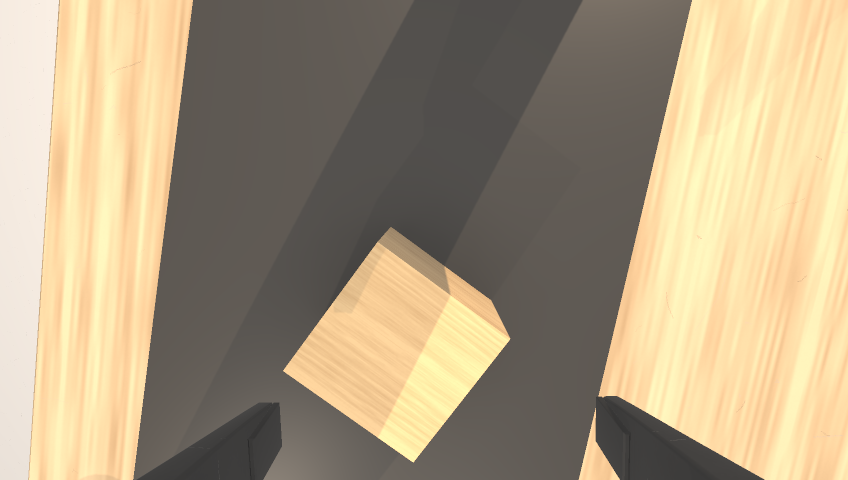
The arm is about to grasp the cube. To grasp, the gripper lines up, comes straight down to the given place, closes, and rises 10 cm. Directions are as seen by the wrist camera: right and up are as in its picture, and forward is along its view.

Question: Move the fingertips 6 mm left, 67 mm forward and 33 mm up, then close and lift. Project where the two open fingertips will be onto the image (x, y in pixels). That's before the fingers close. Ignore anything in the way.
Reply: (312, 286) and (526, 282)

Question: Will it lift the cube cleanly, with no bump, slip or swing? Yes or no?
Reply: Yes

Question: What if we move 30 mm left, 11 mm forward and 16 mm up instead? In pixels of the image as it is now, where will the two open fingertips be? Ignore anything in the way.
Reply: (193, 359) and (484, 353)

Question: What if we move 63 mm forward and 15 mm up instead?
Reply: (324, 330) and (543, 326)
